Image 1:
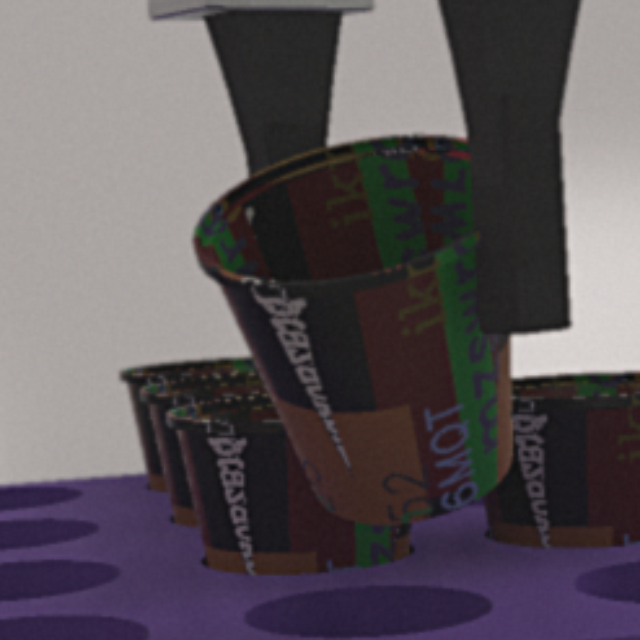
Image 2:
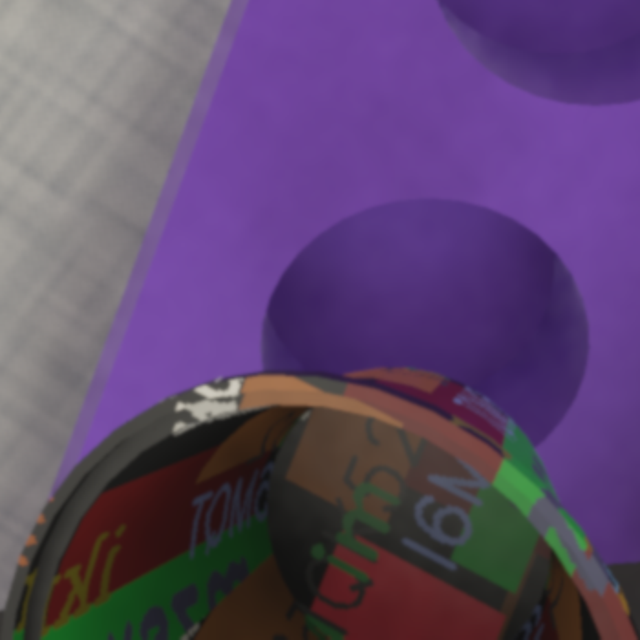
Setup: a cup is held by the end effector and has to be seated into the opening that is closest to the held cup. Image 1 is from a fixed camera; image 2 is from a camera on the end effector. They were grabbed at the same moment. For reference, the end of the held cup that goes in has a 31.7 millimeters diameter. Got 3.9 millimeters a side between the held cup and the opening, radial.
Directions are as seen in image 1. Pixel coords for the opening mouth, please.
(367, 610)

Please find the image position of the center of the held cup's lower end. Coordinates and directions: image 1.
(412, 465)

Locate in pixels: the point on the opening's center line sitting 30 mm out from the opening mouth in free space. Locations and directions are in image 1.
(356, 420)

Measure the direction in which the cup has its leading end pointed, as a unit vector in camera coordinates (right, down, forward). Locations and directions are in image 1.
[0.22, 0.88, 0.43]

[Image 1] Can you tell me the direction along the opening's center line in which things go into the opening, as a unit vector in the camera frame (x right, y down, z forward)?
[0.06, 1.00, 0.03]

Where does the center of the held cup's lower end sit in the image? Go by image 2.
(405, 521)

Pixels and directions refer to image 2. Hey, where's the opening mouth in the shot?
(424, 348)

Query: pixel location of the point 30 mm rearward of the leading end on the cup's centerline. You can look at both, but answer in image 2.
(349, 635)

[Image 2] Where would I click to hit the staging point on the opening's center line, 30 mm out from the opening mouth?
(464, 514)

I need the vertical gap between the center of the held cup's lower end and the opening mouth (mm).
22 mm

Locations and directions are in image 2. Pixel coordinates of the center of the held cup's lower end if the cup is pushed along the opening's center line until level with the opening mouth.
(383, 397)

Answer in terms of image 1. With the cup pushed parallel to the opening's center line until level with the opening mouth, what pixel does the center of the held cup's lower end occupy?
(420, 608)

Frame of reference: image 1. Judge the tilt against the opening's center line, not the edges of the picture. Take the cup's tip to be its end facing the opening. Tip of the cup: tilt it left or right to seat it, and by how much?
Left by 8°

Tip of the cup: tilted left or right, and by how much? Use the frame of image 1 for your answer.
Right by 8°

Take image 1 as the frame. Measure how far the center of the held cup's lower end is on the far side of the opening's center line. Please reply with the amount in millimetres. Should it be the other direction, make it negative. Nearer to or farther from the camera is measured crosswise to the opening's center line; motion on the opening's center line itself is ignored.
0

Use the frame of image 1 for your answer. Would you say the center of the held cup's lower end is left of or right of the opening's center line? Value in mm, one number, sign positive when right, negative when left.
8

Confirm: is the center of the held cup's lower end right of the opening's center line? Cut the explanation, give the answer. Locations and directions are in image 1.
yes

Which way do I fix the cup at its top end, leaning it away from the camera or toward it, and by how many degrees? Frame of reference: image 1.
Away from the camera, 24°

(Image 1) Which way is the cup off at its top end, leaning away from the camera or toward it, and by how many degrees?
Toward the camera, 24°

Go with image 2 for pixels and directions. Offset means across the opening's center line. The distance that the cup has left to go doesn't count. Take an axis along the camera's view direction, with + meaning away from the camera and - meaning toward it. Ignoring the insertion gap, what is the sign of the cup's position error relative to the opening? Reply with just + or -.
+

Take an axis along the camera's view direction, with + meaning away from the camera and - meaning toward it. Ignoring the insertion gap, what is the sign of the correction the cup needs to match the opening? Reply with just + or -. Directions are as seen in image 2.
-
